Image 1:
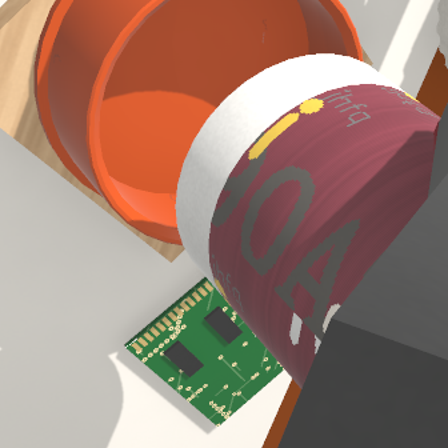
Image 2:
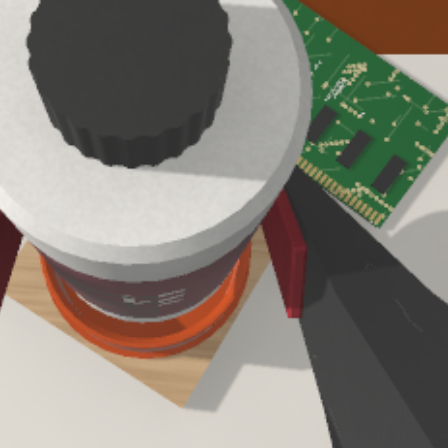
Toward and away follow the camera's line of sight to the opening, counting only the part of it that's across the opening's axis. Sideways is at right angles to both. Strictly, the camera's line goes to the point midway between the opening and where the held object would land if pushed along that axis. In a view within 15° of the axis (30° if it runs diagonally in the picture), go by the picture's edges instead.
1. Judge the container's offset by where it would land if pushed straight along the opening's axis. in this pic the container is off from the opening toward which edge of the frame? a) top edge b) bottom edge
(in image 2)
b

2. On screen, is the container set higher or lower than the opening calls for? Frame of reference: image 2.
lower

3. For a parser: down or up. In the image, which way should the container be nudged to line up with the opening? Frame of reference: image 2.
up
